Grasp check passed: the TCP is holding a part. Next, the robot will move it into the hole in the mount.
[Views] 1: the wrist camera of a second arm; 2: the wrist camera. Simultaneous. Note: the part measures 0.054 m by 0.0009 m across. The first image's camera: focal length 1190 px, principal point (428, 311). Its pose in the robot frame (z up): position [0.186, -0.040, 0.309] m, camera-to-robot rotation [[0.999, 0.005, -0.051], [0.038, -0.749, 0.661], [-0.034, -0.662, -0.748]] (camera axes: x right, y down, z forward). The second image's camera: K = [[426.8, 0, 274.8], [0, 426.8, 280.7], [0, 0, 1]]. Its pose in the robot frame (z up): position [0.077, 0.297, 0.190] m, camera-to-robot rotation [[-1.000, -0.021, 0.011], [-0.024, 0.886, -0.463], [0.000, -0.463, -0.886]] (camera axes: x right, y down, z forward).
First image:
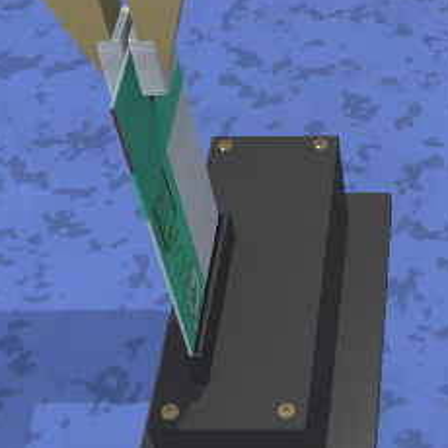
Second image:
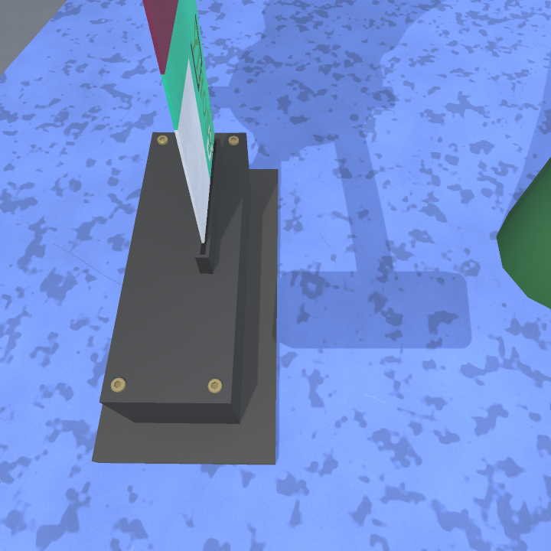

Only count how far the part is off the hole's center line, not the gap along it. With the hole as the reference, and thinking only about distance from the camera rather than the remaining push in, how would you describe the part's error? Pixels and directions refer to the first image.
Closer to the camera than the target

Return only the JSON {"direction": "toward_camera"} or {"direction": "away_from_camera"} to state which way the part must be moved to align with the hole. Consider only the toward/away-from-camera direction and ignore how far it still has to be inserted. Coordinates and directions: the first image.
{"direction": "away_from_camera"}

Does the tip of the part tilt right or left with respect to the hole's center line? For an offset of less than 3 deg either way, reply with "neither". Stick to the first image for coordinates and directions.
neither
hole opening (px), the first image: (207, 279)
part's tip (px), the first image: (204, 282)
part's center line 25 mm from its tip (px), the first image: (187, 220)
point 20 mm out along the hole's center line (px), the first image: (195, 229)
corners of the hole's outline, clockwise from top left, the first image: (217, 215), (223, 214), (196, 349), (190, 350)
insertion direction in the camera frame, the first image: [0.03, 0.66, 0.75]
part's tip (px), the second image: (208, 184)
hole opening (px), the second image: (208, 193)
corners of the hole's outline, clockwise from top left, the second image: (211, 142), (215, 142), (204, 251), (200, 251)
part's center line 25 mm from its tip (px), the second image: (199, 134)
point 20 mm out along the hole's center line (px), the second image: (200, 155)
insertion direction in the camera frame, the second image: [0.00, 0.46, 0.89]
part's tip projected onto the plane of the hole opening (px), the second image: (209, 187)
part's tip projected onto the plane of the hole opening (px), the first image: (205, 286)
